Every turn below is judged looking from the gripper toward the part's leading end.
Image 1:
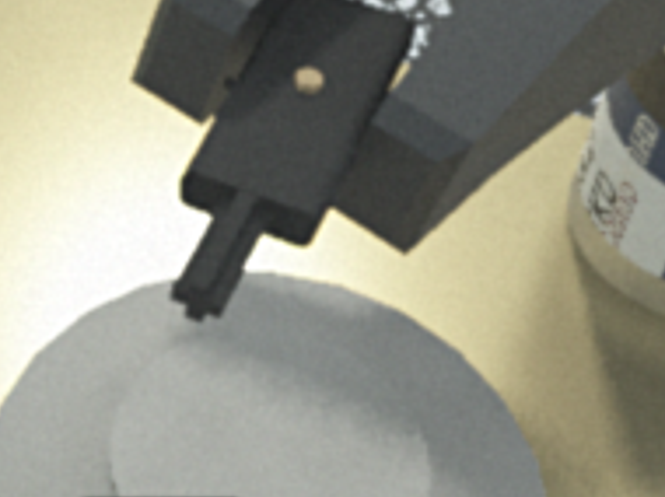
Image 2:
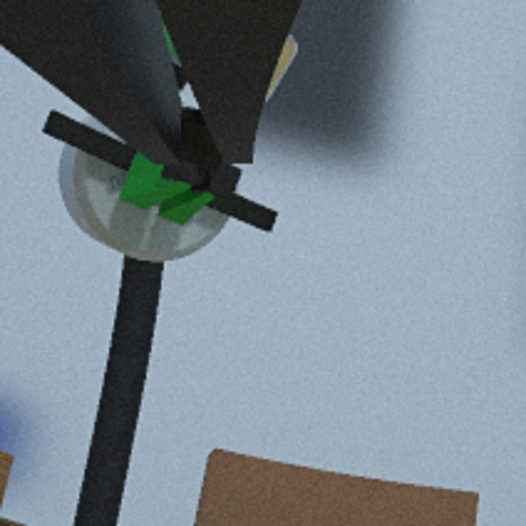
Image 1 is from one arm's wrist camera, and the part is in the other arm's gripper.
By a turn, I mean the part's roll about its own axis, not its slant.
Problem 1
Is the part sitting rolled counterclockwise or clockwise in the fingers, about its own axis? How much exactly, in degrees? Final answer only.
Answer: 10 degrees clockwise

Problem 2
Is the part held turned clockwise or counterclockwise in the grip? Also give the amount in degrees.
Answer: 10 degrees clockwise
